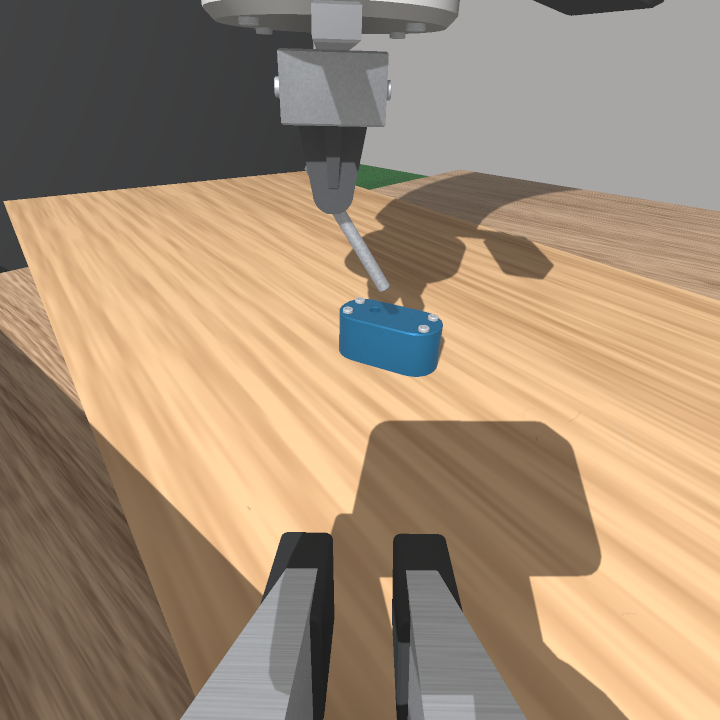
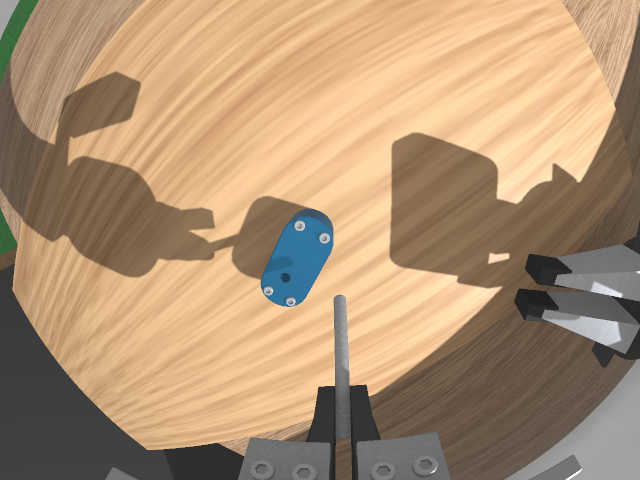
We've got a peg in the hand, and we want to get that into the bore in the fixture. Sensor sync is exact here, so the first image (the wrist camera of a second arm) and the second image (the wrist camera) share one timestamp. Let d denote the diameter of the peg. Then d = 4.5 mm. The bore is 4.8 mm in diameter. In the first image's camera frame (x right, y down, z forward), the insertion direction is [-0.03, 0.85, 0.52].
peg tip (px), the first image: (385, 289)
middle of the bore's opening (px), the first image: (375, 310)
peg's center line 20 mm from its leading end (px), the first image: (357, 243)
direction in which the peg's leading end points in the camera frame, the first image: [0.50, 0.72, 0.48]
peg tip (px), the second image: (339, 296)
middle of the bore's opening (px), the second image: (285, 277)
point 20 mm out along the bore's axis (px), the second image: (276, 299)
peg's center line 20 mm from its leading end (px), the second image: (341, 348)
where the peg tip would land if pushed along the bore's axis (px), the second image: (338, 274)
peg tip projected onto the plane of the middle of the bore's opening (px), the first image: (382, 336)
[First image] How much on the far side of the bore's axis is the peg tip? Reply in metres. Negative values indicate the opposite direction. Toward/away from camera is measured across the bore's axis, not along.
-0.0235
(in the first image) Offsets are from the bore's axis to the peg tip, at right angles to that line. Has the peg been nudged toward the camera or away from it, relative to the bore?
Toward it
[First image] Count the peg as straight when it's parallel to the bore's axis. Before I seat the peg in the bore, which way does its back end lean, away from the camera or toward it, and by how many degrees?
Toward the camera, by 4 degrees.
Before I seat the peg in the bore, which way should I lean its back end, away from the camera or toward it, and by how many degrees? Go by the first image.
Away from the camera, by 4 degrees.
